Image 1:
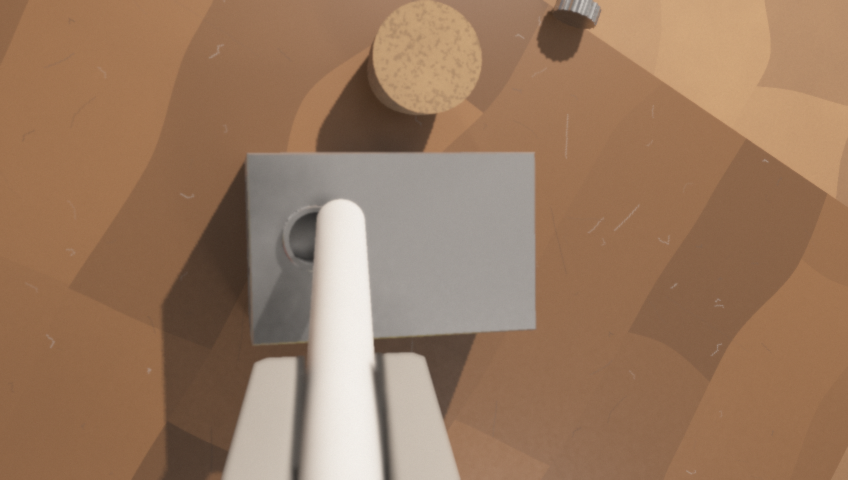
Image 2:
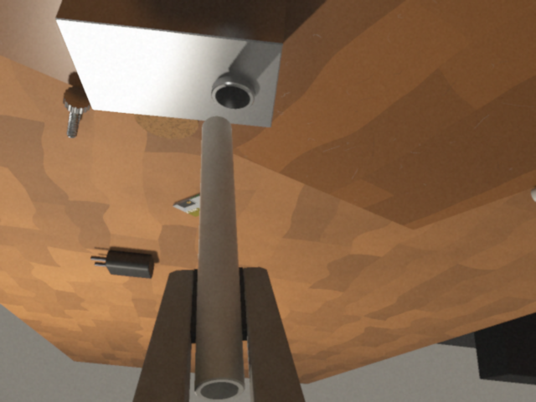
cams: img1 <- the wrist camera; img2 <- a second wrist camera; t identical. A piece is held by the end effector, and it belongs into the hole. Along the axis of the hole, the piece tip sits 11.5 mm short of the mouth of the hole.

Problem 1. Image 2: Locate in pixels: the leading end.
[216, 128]
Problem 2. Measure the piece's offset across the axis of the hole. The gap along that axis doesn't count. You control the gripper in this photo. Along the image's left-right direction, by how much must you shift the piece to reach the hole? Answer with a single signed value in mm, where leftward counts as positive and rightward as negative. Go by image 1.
+4.6 mm
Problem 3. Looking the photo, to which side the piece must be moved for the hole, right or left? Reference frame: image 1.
Left
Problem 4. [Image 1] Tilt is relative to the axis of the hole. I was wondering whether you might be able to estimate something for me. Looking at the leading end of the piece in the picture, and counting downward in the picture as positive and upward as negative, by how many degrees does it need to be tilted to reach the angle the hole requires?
+21°
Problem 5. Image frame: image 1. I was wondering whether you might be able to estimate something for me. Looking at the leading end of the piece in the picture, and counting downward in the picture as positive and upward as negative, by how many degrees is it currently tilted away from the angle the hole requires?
-21°
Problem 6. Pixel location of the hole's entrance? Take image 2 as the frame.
[232, 97]
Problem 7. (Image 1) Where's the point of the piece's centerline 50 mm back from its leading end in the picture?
[340, 329]
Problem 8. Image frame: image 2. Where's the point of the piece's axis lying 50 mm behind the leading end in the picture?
[217, 224]
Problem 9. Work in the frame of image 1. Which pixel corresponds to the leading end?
[340, 221]
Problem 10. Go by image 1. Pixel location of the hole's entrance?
[316, 239]
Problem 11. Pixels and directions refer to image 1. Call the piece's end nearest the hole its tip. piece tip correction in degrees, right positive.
-7
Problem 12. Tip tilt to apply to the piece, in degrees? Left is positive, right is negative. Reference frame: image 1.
+7°
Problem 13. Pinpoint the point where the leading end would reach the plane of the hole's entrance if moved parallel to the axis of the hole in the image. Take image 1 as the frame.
[334, 220]
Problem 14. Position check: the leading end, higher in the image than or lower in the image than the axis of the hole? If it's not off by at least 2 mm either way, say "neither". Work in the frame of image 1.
Higher
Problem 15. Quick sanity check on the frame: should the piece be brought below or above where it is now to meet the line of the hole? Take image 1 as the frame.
Below
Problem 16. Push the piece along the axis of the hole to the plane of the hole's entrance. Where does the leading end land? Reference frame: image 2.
[220, 104]
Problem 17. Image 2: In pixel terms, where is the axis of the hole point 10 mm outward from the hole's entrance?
[229, 119]
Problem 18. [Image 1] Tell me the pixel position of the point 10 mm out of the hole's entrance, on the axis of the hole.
[320, 241]
